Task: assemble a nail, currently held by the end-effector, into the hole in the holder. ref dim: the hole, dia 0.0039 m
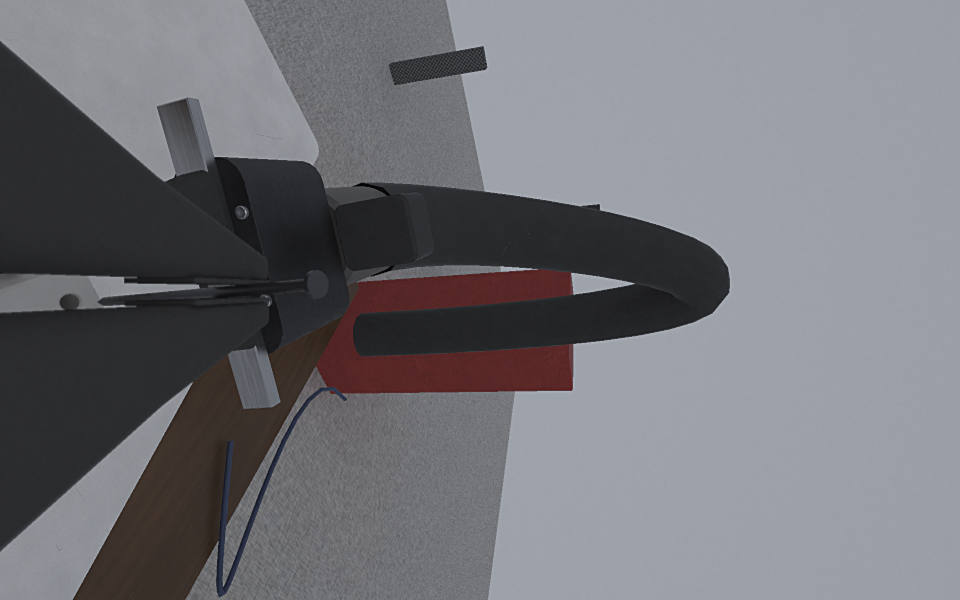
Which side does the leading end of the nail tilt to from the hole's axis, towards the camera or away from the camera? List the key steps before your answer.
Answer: If it were straight, the nail would be seen about 23° from end-on
It's seen about 25° from end-on
Its rear end leans 25 - 23 = 2° away from the camera, so its leading end points towards the camera
=> towards
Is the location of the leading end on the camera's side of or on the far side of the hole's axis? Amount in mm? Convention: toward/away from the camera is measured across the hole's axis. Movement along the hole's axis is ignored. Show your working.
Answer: Leading end at [98, 302], hole at [70, 302]
Gap along the axis ≈ 0.2 mm
Pushed straight in, it lands at [97, 302]
Its miss has a component of 27.2 px away from the camera
Scale that way ≈ 4.97 px/mm
Offset = 27.2 / 4.97 = 5.5 mm
=> far side, 5.5 mm
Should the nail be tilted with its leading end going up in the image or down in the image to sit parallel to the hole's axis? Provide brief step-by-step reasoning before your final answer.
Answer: Leading end at [98, 302]
50 mm back along its center line: [232, 291]
If it were straight, that would be at [224, 300]
The difference has a component of 9.8 px up in the image
At about 5.17 px/mm, that's 9.8 / 5.17 = 1.9 mm
Its rear end leans asin(1.9 / 50) = 2° that way, so its leading end points down in the image
=> up
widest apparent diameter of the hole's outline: 20 px
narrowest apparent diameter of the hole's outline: 17 px
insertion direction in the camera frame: [-0.87, 0.01, 0.50]
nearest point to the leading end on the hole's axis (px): [70, 302]
